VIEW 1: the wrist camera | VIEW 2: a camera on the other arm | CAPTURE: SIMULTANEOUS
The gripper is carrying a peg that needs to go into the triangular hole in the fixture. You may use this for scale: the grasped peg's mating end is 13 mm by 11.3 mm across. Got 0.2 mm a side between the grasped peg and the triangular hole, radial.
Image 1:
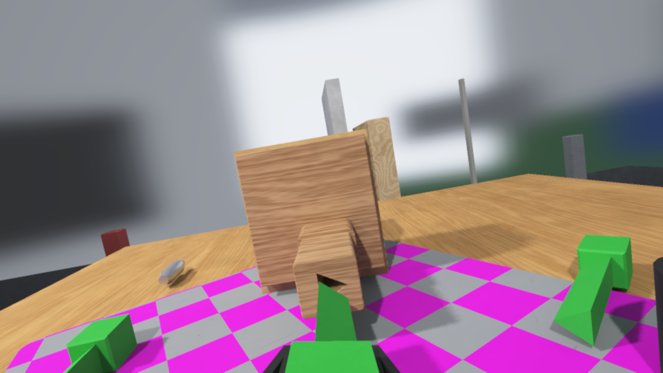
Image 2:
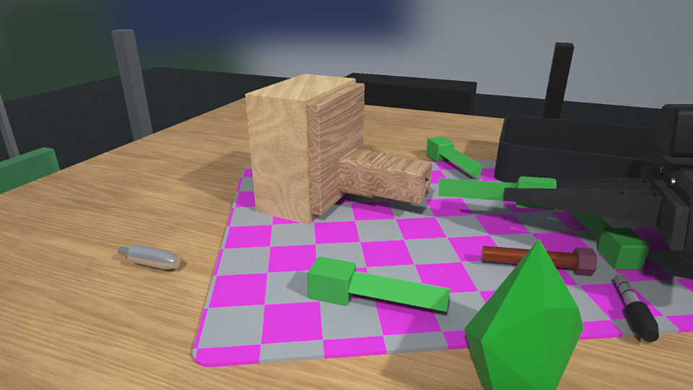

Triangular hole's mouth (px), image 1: (328, 287)
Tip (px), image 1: (328, 298)
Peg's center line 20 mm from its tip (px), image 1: (329, 319)
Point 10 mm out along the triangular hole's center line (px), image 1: (328, 298)
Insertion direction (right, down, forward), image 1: [0.00, -0.11, 0.99]
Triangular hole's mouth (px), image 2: (426, 183)
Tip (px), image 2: (439, 185)
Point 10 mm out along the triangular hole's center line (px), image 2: (439, 186)
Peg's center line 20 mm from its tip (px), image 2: (467, 187)
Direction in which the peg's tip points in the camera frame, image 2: [-0.92, -0.08, 0.40]
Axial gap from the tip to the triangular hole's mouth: 10.1 mm
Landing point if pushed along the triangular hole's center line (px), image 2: (426, 183)
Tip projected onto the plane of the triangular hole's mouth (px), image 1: (328, 287)
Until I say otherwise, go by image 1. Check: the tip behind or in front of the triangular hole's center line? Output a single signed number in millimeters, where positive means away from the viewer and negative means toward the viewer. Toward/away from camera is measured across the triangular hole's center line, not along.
0.0
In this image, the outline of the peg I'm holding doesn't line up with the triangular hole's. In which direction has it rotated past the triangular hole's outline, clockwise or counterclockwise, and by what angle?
Clockwise, 10°.
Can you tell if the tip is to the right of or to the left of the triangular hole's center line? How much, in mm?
Right, 0.1 mm
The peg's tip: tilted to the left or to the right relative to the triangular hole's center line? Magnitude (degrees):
Left, 1°
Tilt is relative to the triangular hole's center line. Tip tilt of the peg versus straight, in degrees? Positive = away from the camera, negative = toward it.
+6°
